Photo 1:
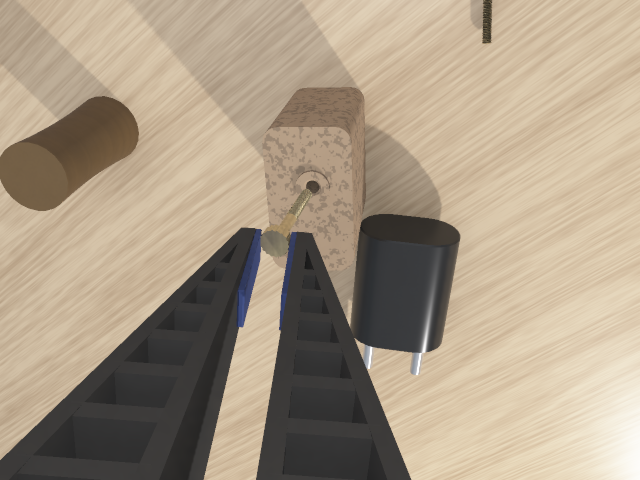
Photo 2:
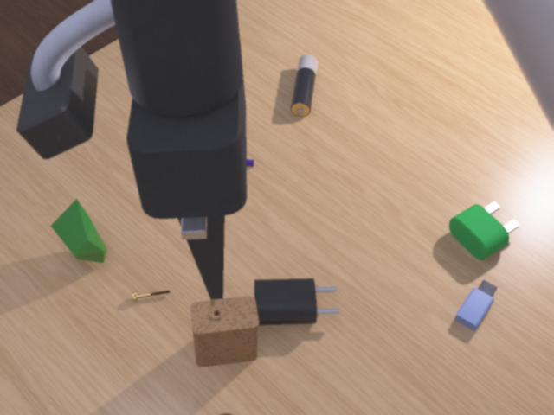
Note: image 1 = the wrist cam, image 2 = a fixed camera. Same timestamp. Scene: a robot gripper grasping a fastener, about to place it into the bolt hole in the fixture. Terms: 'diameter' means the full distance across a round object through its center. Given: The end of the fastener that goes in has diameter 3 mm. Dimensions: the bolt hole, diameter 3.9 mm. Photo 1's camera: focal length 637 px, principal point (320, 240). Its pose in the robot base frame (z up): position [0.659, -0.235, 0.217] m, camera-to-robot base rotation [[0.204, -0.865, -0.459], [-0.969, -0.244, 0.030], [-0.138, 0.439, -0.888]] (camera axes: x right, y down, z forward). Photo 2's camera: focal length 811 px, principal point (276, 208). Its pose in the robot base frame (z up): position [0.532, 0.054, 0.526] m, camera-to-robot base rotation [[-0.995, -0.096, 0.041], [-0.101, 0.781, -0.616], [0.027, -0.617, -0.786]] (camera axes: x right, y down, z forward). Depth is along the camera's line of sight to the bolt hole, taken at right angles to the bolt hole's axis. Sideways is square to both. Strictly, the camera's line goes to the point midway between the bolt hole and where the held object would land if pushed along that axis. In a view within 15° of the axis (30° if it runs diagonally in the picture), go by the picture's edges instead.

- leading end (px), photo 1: (306, 193)
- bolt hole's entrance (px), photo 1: (312, 187)
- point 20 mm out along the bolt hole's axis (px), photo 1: (300, 216)
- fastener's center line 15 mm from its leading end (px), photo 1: (290, 219)
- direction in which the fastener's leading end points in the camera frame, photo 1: [0.26, -0.48, 0.84]
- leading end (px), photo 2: (212, 304)
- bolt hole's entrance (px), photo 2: (216, 313)
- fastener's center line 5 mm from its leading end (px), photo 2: (212, 301)
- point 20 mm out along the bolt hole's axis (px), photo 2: (215, 297)
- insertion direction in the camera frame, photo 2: [-0.03, 0.62, 0.79]
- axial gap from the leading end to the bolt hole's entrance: 10.8 mm
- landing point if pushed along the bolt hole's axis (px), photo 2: (213, 313)
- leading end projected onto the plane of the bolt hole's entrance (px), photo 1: (312, 179)

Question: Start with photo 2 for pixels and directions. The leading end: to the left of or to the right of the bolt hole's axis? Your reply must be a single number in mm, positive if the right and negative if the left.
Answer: -2.5

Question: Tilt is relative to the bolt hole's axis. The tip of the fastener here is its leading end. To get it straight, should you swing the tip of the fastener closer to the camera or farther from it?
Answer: closer

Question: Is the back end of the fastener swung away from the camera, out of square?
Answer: No

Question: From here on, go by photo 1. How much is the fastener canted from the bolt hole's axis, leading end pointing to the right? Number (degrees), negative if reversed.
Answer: 5

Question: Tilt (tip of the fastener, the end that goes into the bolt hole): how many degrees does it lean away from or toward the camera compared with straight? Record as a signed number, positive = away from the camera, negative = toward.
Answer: -6°

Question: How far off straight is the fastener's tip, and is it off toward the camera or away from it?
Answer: 6°, toward the camera
